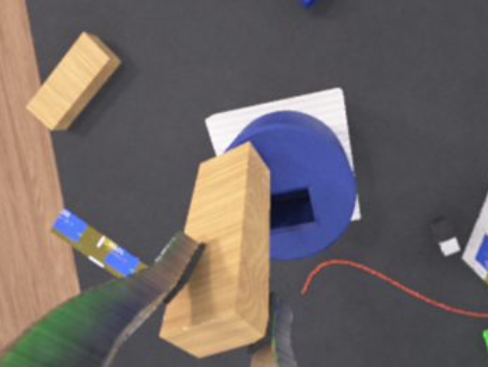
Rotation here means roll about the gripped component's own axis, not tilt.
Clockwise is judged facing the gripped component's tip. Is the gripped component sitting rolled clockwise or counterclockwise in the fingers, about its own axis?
Counterclockwise
